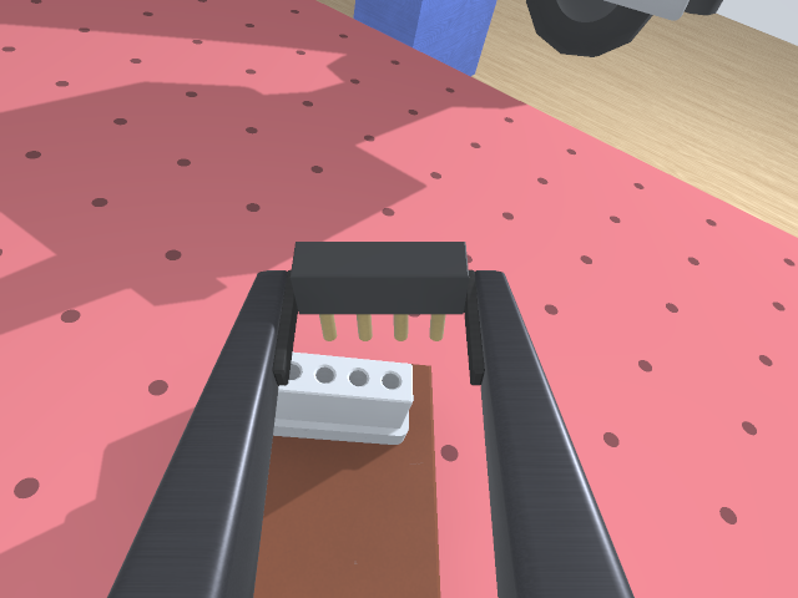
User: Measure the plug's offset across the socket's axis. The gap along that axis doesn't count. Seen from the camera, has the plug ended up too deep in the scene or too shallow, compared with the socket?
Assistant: Too deep
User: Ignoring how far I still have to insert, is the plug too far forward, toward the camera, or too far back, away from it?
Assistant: It's too far back.
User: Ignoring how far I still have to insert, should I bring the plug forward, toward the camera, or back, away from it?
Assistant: I should bring it forward.
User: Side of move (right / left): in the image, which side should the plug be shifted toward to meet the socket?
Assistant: Left
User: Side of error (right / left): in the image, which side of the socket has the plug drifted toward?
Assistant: Right
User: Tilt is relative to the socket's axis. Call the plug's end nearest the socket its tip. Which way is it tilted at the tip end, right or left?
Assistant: right
